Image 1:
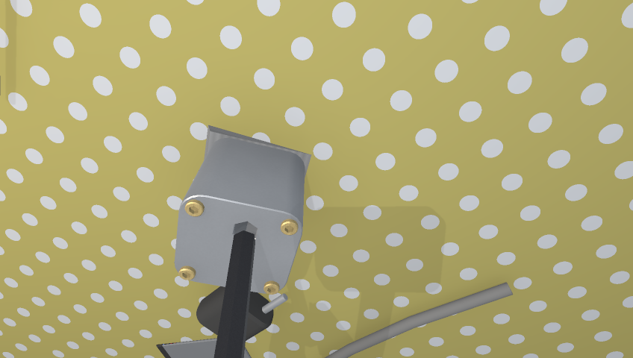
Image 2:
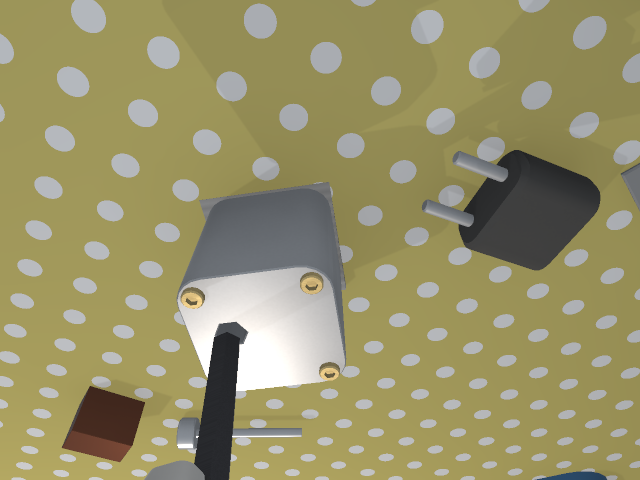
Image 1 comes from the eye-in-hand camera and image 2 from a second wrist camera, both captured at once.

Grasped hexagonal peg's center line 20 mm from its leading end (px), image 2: (220, 396)
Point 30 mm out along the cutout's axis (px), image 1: (229, 298)
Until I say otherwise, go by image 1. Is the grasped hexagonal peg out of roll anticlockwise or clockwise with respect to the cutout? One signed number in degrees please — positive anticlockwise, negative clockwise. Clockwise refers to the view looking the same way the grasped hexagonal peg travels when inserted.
+15
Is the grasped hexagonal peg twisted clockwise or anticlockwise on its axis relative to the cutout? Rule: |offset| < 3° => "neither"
Anticlockwise
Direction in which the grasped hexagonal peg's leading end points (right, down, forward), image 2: [-0.10, -0.45, 0.89]
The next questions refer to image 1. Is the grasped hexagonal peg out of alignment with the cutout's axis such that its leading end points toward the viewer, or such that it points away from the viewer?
Toward
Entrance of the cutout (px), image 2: (231, 334)
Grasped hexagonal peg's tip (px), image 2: (226, 343)
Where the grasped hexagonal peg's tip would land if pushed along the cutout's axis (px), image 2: (229, 333)
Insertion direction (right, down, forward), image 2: [0.00, -0.53, 0.85]
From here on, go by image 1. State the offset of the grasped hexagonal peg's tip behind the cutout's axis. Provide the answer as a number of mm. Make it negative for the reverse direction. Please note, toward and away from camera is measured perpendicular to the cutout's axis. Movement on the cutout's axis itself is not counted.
-0.6
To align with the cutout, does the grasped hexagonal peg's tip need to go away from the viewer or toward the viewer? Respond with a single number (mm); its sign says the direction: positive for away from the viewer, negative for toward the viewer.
+0.6
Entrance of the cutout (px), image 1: (245, 231)
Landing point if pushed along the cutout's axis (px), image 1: (246, 230)
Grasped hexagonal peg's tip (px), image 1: (244, 237)
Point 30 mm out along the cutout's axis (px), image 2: (211, 424)
